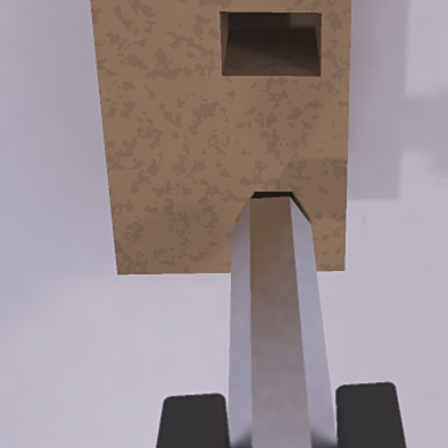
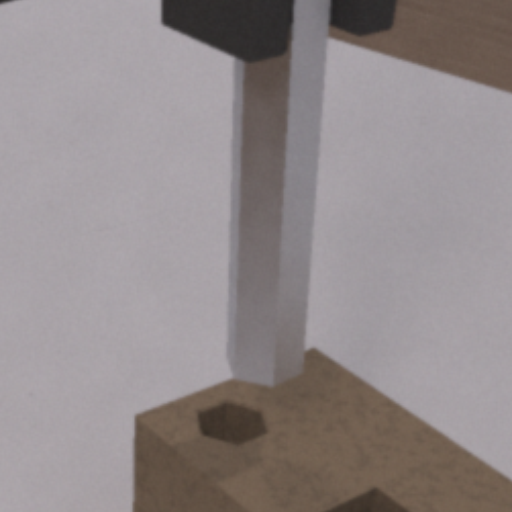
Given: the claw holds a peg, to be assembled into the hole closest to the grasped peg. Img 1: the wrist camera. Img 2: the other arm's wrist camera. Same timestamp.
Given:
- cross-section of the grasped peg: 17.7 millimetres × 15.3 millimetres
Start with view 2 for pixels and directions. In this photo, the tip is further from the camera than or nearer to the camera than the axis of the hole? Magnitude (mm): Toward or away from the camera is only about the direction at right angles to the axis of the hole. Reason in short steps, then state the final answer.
View 2: tip at x=264, y=365, hole at x=232, y=421
View 1: tip at x=271, y=227, hole at x=273, y=220
Let g be the gap along the axis, d the offset away from view 2's camera, and s the offset to the right in view 2
s ≈ 6.1 mm
In view 2 it looks 12.8 mm out along the axis: 0.82 g + 0.57 d - 0.01 s = 12.8
In view 1 it looks -0.5 mm across the axis (right is positive): -0.66 d - 0.76 s = -0.5
Solving: g = 20.0 mm, d = -6.3 mm
Answer: nearer, 6.3 mm

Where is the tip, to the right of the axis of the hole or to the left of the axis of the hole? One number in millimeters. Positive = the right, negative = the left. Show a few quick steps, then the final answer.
Tip at x=264, y=365, hole at x=232, y=421
Gap along the axis ≈ 20.0 mm
Pushed straight in, it lands at x=256, y=439
Its miss has a component of 26.1 px to the right
Scale that way ≈ 4.26 px/mm
Offset = 26.1 / 4.26 = 6.1 mm
Answer: 6.1
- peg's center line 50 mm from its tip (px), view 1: x=278, y=366
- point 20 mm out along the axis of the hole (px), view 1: x=273, y=261
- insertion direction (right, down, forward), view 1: [-0.10, -0.46, 0.88]
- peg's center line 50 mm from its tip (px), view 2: x=275, y=140
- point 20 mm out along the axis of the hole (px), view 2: x=238, y=347
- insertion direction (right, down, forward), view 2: [-0.05, 0.75, 0.66]
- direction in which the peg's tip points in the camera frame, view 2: [-0.01, 0.76, 0.65]
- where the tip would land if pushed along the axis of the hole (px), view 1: x=271, y=188

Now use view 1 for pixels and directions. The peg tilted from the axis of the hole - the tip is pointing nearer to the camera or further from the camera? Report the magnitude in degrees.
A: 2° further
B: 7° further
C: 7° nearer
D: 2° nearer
D

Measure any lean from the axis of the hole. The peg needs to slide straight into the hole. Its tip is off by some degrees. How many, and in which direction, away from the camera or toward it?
2 degrees, toward the camera.

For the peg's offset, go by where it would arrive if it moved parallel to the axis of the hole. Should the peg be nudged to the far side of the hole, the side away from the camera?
Yes
